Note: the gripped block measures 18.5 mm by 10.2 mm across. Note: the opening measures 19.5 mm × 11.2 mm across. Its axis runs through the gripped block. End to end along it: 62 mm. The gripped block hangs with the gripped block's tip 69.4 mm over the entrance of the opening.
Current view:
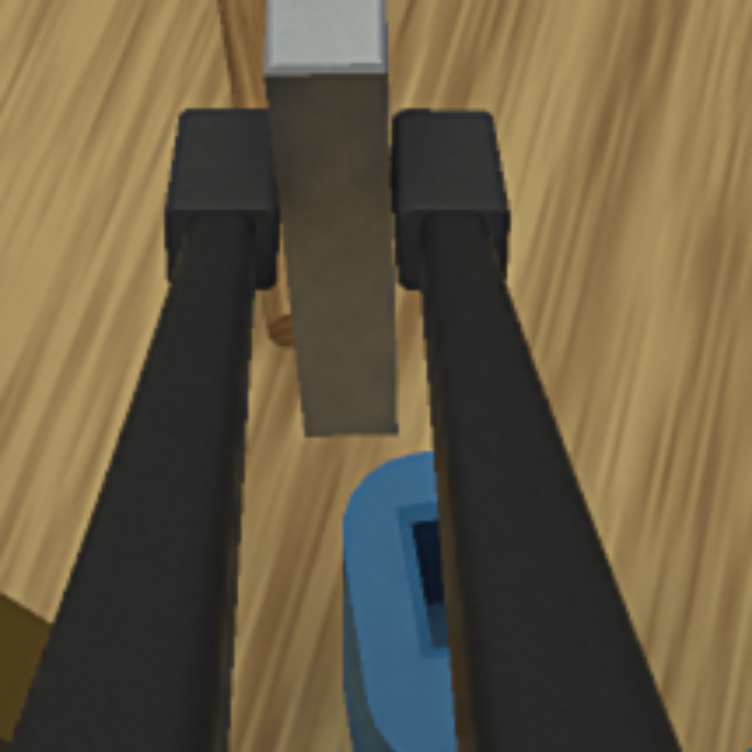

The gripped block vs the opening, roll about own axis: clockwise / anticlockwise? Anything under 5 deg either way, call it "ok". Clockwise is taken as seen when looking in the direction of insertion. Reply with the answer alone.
clockwise
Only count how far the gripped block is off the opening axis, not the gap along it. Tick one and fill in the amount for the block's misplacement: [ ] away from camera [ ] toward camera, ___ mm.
Toward camera, 5 mm
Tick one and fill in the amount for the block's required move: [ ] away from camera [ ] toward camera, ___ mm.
Away from camera, 5 mm
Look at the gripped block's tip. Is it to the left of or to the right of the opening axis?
left
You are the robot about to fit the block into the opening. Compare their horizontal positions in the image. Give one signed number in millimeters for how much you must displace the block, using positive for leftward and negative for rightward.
-16 mm
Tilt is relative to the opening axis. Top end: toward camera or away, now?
away
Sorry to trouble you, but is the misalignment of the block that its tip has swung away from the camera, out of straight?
No
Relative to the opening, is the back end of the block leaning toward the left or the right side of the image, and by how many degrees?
Toward the left side, 2 degrees
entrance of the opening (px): x=460, y=574
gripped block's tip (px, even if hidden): x=351, y=365
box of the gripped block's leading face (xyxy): [309, 298, 393, 434]
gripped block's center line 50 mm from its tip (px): x=331, y=78
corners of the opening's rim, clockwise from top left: x=411, y=517, x=487, y=507, x=512, y=632, x=433, y=644
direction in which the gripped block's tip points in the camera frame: [0.01, 0.56, 0.83]
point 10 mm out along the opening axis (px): x=464, y=546
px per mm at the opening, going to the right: 7.0
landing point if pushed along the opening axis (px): x=349, y=599
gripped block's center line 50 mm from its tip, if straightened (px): x=352, y=97
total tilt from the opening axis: 3 deg
